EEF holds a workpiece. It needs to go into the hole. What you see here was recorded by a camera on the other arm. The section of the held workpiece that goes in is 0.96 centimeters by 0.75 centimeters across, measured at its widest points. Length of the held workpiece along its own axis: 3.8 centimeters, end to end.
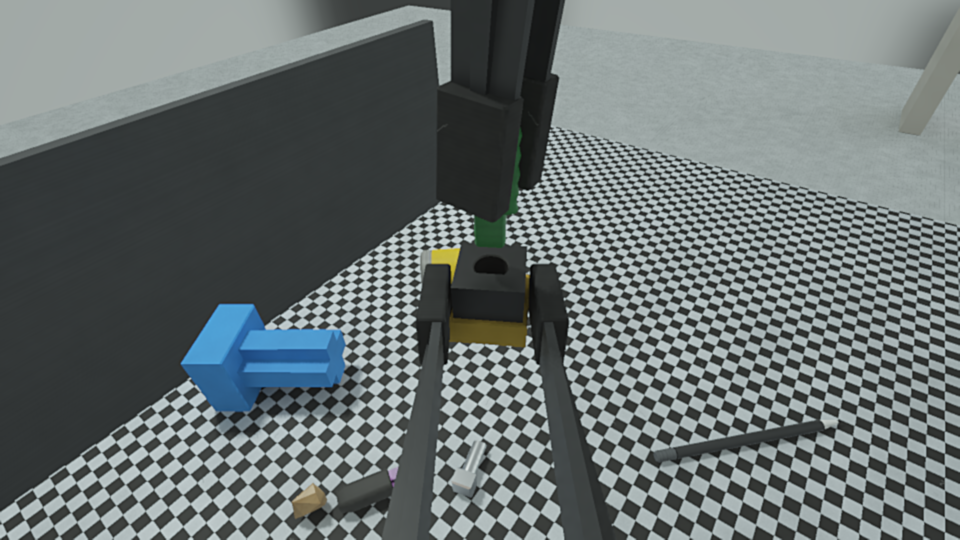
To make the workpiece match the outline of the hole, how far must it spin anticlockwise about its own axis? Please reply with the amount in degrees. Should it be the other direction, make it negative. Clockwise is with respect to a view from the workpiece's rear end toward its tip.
0
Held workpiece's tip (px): [490, 242]
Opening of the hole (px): [491, 265]
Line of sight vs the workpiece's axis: 52°
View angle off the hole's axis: 49°
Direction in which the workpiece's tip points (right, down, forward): [0.02, 0.75, 0.66]
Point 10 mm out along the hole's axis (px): [491, 241]
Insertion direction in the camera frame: [0.01, 0.75, 0.66]
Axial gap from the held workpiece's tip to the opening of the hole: 9.2 mm
